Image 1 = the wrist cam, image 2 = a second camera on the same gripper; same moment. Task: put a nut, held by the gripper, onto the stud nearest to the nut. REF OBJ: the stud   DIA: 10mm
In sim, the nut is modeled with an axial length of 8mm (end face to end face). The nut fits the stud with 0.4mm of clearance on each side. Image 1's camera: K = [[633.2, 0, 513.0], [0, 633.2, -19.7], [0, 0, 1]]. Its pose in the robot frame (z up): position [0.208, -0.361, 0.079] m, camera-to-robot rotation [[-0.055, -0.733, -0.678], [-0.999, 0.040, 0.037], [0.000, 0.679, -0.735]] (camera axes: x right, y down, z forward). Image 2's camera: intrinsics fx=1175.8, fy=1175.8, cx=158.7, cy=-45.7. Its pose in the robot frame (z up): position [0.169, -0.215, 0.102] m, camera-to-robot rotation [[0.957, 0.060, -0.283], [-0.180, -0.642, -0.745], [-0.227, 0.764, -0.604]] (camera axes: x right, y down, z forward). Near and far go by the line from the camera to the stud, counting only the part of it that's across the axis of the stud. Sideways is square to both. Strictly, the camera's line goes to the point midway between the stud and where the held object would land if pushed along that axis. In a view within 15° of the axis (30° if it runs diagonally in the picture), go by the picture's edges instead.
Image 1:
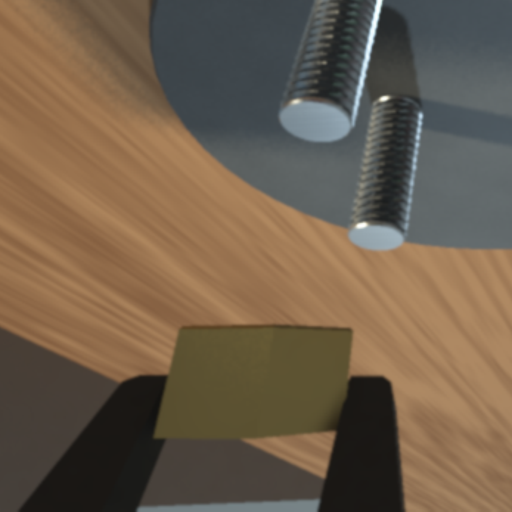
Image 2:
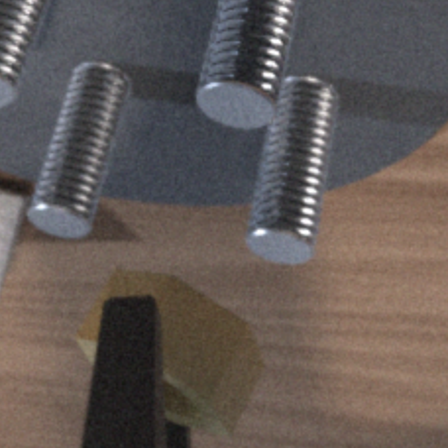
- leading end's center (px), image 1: (266, 329)
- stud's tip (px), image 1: (315, 122)
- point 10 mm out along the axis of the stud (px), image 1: (296, 192)
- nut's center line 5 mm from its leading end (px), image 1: (256, 387)
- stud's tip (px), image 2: (235, 107)
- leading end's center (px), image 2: (191, 314)
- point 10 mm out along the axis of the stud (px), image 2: (219, 182)
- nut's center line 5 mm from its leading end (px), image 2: (168, 356)
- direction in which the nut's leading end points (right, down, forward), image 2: [0.48, -0.71, 0.51]
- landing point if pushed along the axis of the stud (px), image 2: (236, 111)
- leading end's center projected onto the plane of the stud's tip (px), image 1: (321, 122)
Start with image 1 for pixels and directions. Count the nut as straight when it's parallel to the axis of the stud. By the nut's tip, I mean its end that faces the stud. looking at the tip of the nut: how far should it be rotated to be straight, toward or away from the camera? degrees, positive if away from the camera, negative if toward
+15°
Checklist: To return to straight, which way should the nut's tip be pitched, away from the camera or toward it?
The tip should be pitched 15° away from the camera.
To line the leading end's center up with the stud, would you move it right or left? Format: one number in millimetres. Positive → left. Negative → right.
0.7
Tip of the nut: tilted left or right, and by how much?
Left by 6°
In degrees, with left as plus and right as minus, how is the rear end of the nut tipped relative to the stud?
-6°
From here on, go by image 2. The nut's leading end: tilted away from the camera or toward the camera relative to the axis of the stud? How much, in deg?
toward, 4 degrees
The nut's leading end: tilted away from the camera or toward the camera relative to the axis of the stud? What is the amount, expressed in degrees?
toward, 4 degrees
